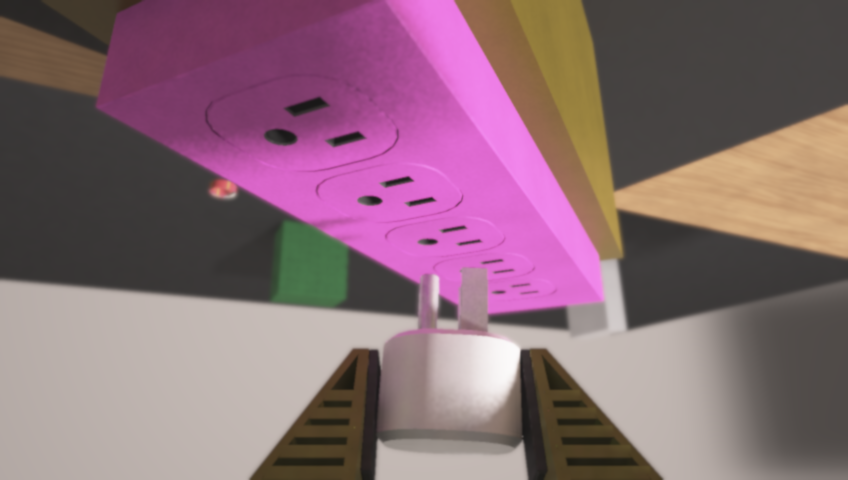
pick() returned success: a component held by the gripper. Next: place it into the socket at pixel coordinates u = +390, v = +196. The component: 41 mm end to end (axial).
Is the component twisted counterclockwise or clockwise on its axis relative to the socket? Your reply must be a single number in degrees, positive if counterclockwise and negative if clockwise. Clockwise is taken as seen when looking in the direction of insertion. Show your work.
Across its tip, its midline runs from (420, 275) to (484, 278)
Matched to the socket, that would run from (423, 281) to (482, 272)
So it's rolled about 25° clockwise
So: -25
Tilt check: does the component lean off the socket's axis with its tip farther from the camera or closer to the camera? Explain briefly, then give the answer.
If it were straight, the component would be seen about 74° from end-on
It's seen about 67° from end-on
Its tail end leans 74 - 67 = 7° closer to the camera, so its tip points farther from the camera
So: Farther
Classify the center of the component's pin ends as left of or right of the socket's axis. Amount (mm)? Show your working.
Tip at (452, 277), socket at (390, 196)
Gap along the axis ≈ 17.5 mm
Pushed straight in, it lands at (450, 214)
Its miss has a component of 59.9 px right
Scale that way ≈ 3.89 px/mm
Offset = 59.9 / 3.89 = 15.4 mm
So: 15.4 mm right
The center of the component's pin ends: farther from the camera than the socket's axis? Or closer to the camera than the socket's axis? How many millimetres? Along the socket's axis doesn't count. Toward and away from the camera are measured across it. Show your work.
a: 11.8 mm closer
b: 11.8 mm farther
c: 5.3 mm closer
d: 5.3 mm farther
Tip at (452, 277), socket at (390, 196)
Gap along the axis ≈ 17.5 mm
Pushed straight in, it lands at (450, 214)
Its miss has a component of 18.4 px farther from the camera
Scale that way ≈ 1.56 px/mm
Offset = 18.4 / 1.56 = 11.8 mm
So: b
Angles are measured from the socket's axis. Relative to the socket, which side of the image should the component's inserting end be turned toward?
Left
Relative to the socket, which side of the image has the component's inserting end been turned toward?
Right
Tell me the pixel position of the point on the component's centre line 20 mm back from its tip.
(450, 353)
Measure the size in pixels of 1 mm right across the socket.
4.0
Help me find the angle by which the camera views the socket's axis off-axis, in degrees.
65
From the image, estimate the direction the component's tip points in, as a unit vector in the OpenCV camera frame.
[0.05, -0.89, 0.46]
